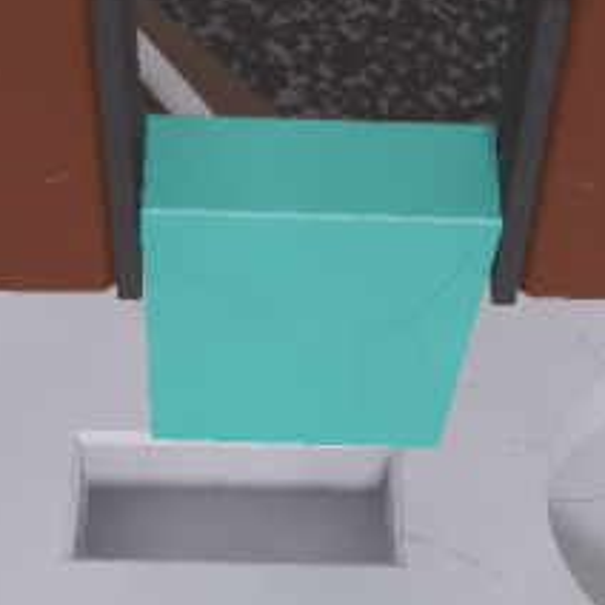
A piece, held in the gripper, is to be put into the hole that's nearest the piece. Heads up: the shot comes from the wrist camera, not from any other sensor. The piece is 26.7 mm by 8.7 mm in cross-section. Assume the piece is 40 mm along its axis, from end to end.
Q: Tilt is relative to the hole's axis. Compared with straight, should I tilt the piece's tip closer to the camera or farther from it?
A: Closer to the camera.
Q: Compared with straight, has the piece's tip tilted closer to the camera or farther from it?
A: Farther from the camera.
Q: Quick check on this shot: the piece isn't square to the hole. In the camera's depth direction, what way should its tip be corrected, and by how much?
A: Toward the camera, 10°
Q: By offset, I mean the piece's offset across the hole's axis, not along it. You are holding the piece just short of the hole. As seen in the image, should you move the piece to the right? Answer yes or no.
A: No
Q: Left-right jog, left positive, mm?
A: 6 mm
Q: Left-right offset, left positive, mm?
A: -6 mm
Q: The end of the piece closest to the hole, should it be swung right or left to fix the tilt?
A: It should be swung right.
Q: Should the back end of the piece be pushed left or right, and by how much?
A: Left, 2°
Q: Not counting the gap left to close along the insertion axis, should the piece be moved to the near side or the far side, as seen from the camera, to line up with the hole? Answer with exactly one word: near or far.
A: near
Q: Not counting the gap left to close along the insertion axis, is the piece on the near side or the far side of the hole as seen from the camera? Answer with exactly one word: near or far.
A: far
